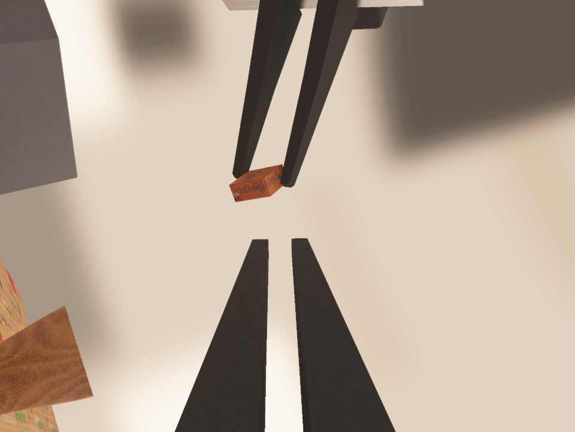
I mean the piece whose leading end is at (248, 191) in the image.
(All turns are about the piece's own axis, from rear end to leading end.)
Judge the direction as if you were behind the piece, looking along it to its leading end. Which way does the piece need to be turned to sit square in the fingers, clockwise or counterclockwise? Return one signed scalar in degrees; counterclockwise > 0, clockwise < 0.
17
